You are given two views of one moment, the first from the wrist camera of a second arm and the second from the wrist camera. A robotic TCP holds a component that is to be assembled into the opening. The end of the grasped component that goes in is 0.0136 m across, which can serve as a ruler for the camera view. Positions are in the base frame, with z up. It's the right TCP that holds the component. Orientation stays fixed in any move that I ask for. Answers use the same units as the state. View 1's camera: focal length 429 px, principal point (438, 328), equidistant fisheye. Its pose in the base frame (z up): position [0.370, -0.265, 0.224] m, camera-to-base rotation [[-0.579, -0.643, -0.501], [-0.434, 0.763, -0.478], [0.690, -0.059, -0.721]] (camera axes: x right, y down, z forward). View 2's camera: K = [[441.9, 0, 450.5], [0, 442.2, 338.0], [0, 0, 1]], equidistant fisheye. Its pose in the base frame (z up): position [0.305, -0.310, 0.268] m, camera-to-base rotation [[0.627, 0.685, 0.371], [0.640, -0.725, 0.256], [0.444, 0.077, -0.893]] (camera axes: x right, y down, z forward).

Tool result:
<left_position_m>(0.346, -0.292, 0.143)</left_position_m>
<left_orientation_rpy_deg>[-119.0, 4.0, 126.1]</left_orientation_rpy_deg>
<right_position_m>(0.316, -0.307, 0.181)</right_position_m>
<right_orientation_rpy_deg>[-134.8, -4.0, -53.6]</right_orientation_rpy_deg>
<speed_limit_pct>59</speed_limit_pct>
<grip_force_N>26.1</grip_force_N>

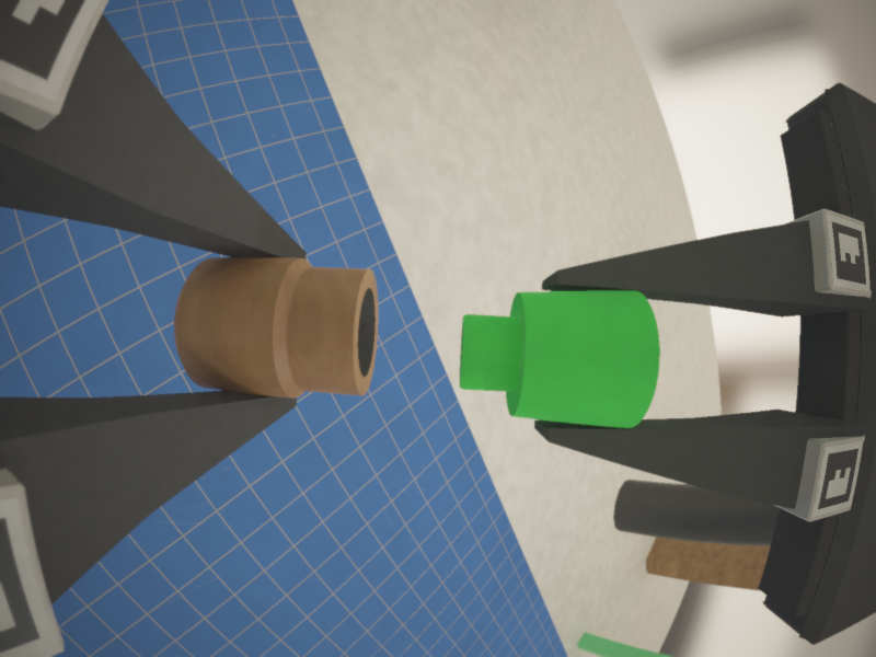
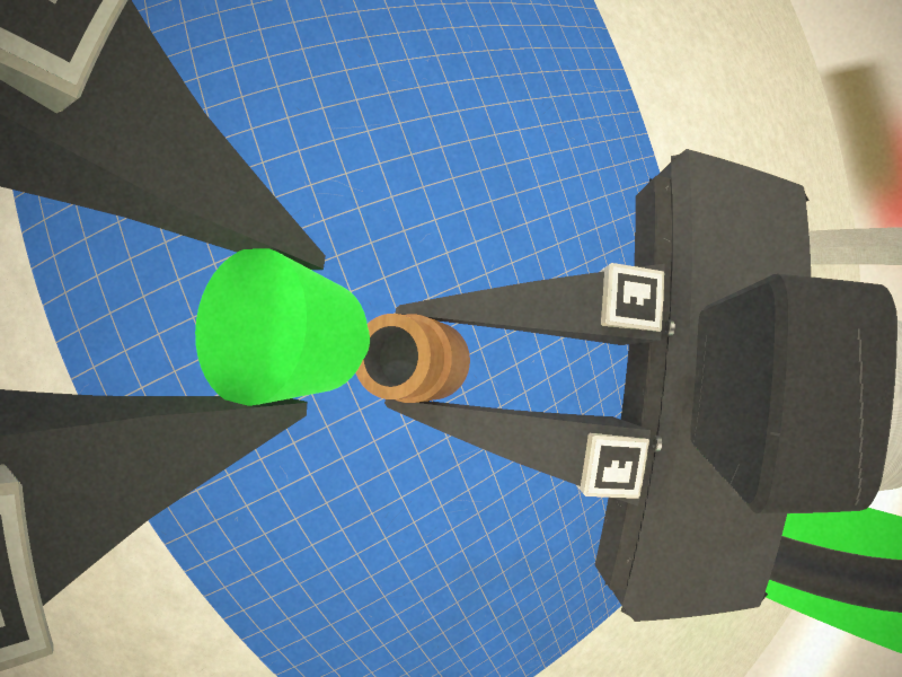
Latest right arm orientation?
[-134.8, -4.0, -53.6]
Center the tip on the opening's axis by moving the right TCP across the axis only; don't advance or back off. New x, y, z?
(0.319, -0.307, 0.184)
